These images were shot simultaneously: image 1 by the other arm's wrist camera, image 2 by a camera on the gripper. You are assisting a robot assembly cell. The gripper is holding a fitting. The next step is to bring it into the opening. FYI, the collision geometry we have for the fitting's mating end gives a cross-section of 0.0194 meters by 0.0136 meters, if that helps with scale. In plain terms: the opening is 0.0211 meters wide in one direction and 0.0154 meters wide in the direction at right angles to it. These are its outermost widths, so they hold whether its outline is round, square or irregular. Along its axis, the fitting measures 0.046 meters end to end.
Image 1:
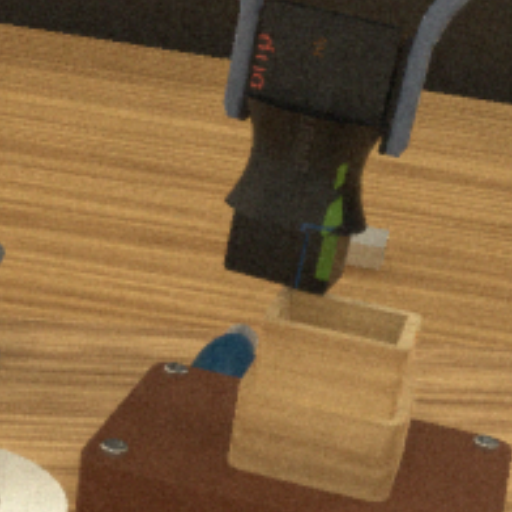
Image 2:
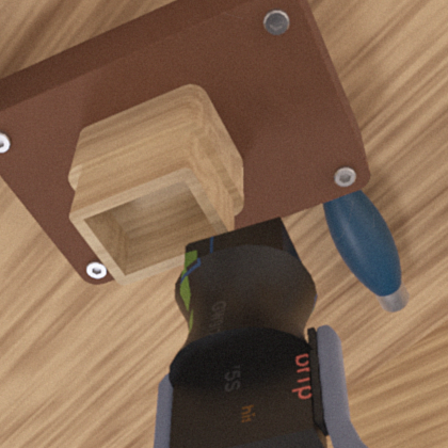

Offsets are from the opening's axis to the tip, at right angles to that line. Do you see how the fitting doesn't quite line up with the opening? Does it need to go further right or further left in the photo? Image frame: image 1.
It needs to go further right.

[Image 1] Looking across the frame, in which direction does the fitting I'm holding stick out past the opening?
To the left.

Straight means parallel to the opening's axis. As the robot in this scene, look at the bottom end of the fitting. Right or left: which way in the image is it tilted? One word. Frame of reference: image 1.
left

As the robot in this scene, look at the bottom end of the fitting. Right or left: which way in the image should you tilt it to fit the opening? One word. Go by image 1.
right

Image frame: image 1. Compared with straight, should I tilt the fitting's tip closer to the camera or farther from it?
Farther from the camera.

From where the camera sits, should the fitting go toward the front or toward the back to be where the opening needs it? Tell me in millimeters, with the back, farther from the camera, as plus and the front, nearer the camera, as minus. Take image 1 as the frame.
-13.7 mm

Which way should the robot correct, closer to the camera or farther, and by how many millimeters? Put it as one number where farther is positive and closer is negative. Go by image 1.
-13.7 mm

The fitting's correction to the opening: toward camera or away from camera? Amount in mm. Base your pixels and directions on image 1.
Toward camera, 13.7 mm.
